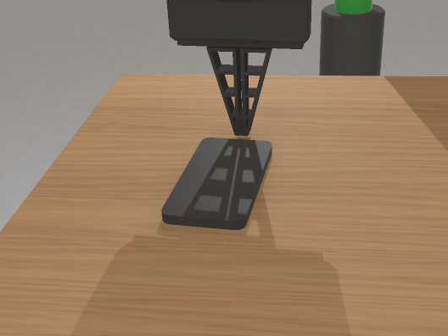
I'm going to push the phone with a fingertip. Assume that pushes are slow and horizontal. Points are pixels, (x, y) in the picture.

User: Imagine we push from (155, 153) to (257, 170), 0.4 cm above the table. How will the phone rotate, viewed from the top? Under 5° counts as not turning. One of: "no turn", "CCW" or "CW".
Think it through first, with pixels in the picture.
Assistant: In the picture, it goes mostly right.
The center of mass is at (221, 178).
The push's line passes above the center of mass.
Pushing right, above the center of mass, turns it clockwise.
Answer: CW
